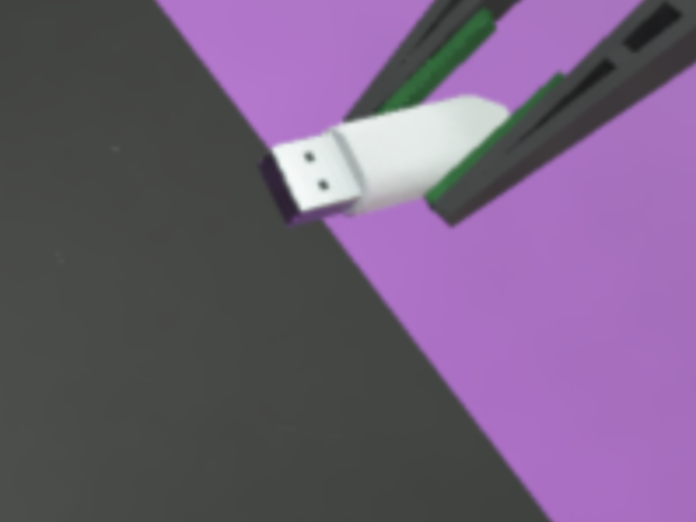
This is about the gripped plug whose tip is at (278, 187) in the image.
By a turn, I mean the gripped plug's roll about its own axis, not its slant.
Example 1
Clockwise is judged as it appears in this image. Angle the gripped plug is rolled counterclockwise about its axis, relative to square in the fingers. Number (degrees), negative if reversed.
-15

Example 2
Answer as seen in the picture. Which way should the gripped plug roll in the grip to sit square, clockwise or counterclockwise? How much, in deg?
15 degrees counterclockwise

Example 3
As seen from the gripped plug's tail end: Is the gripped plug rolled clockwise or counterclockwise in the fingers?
counterclockwise

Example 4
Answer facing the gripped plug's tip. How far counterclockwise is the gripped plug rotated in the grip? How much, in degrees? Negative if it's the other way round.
-15
